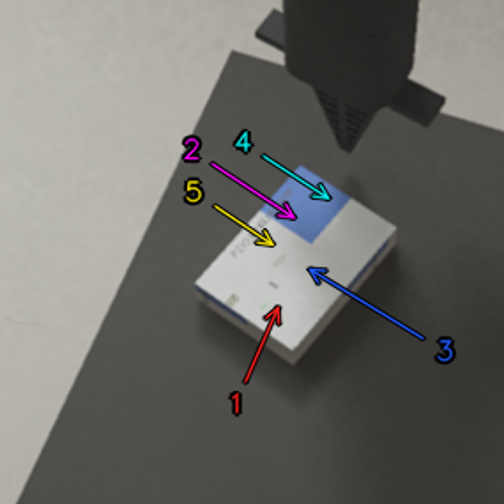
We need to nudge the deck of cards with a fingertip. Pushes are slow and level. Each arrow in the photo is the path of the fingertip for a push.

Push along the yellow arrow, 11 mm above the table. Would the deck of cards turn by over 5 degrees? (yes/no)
no
